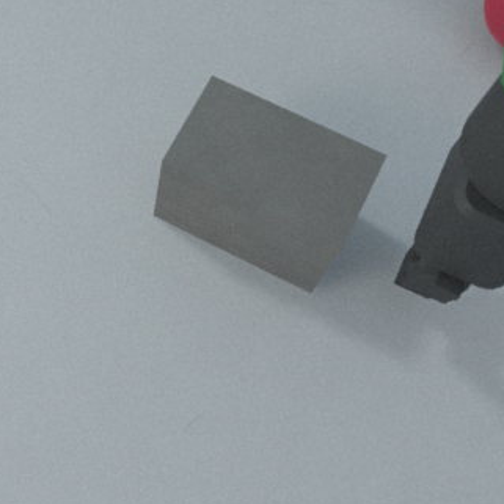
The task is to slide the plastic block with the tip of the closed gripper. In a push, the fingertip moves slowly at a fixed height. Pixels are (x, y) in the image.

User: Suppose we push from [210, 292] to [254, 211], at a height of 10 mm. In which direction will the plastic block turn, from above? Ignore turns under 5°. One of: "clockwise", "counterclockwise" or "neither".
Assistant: neither

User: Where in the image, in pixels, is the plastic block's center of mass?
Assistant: [262, 187]

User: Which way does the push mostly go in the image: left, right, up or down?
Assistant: up
